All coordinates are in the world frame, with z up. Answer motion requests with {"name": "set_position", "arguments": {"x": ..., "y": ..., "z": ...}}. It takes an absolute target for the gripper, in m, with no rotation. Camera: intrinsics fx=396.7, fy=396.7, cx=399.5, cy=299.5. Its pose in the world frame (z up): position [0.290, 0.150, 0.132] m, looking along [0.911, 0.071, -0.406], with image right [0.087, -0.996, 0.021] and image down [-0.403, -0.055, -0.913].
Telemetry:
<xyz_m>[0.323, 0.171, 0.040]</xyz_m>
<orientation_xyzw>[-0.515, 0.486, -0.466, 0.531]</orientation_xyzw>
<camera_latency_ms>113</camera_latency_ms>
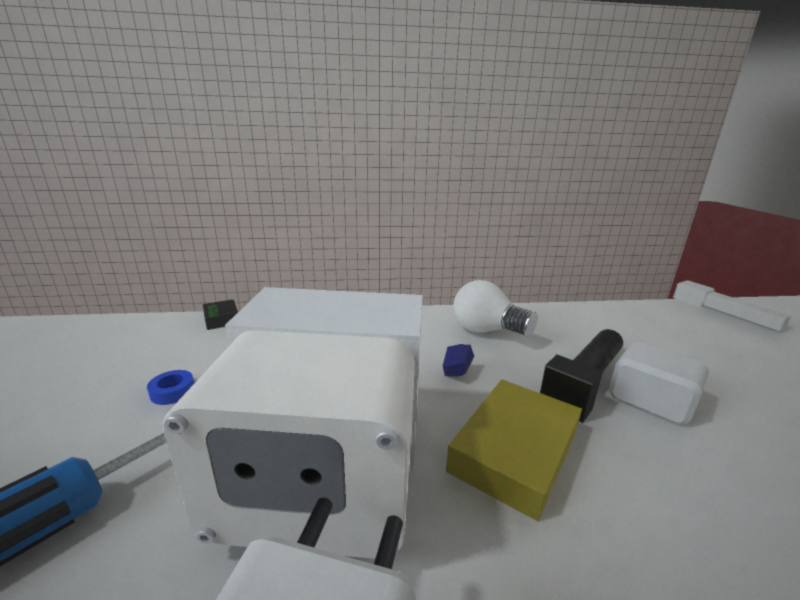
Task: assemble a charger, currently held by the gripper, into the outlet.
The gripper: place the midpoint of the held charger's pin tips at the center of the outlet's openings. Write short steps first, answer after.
Now at [0.323, 0.171, 0.040]
Move by [0.008, 0.025, 0.002]
x: 0.323 + 0.008 = 0.331
y: 0.171 + 0.025 = 0.196
z: 0.040 + 0.002 = 0.042
Answer: {"name": "set_position", "arguments": {"x": 0.331, "y": 0.196, "z": 0.042}}
